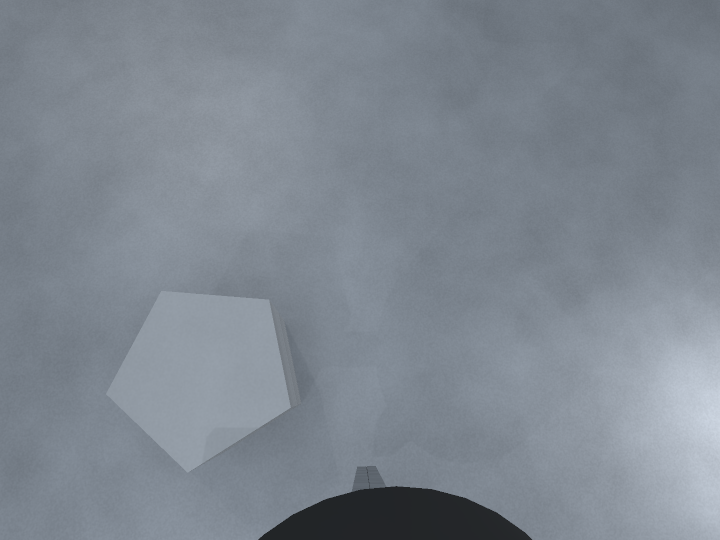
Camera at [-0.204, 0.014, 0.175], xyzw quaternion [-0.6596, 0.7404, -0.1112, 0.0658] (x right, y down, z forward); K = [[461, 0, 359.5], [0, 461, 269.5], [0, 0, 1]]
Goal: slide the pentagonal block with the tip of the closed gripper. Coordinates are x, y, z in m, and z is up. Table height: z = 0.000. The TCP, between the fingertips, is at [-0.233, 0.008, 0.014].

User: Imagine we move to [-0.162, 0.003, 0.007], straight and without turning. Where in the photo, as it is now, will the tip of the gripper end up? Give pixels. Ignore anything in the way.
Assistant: [355, 273]

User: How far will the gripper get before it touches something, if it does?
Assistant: All the way
